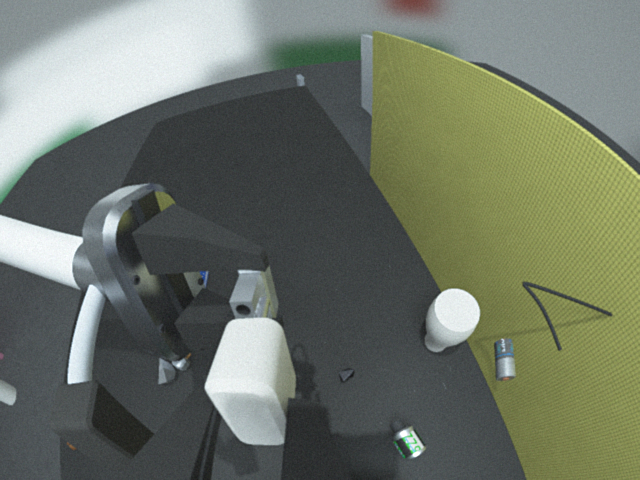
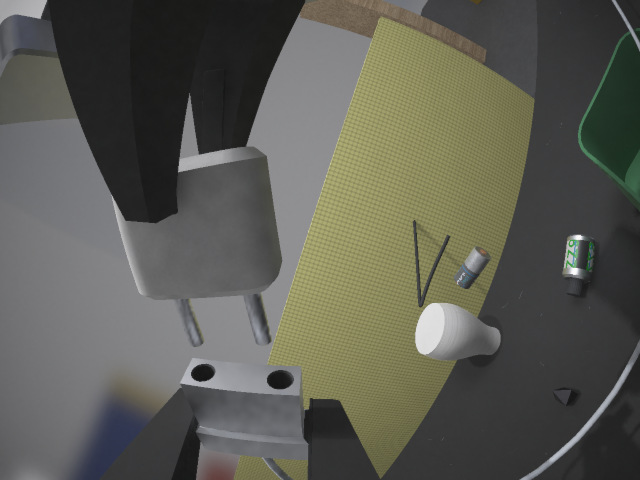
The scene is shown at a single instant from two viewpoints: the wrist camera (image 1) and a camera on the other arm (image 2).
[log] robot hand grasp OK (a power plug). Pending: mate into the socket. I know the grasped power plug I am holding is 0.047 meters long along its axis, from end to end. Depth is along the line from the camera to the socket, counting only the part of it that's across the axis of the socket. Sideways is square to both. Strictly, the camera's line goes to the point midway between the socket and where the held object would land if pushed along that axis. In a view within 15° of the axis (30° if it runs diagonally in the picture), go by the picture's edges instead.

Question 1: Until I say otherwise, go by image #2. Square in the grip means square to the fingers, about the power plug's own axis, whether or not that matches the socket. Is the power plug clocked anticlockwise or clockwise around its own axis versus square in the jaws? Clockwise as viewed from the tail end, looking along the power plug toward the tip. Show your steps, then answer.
Across its tip, its midline runs from (191, 343) to (272, 341)
Square in the fingers, that would run from (193, 340) to (271, 345)
So it's rolled about 8° anticlockwise
Answer: Anticlockwise
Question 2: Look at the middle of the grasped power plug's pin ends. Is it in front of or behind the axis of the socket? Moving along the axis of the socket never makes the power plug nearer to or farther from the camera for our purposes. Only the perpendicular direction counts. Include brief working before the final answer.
Image #2: tip at (229, 343), socket at (240, 376)
Image #1: tip at (269, 319), socket at (249, 326)
Let g be the gap along the axis, d the offset away from image #2's camera, and s the offset to the right in image #2
s ≈ -0.7 mm
In image #2 it looks 9.3 mm out along the axis: 0.69 g + 0.72 d + 0.01 s = 9.3
In image #1 it looks -4.7 mm out along the axis: 0.76 g - 0.47 d + 0.44 s = -4.7
Solving: g = 1.4 mm, d = 11.6 mm
Answer: Behind
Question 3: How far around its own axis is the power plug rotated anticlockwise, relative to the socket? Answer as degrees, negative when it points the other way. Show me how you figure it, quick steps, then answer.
Across its tip, its midline runs from (191, 343) to (272, 341)
Matched to the socket, that would run from (191, 342) to (272, 342)
So it's rolled about 1° anticlockwise
Answer: 1
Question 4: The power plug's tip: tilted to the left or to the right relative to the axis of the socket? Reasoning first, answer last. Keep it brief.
Tip at (229, 343)
30 mm back along its center line: (198, 233)
If it were straight, that would be at (210, 234)
The difference has a component of 11.9 px to the left
At about 4.46 px/mm, that's 11.9 / 4.46 = 2.7 mm
Its tail end leans asin(2.7 / 30) = 5° that way, so its tip points to the right
Answer: Right
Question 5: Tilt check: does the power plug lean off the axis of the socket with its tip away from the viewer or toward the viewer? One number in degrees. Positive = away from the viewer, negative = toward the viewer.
-4
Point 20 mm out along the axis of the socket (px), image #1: (239, 364)
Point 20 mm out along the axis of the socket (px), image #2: (225, 307)
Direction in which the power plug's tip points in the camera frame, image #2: [0.11, 0.94, 0.31]
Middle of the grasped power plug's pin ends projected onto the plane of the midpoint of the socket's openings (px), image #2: (230, 346)
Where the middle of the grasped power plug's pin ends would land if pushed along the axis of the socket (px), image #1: (270, 317)
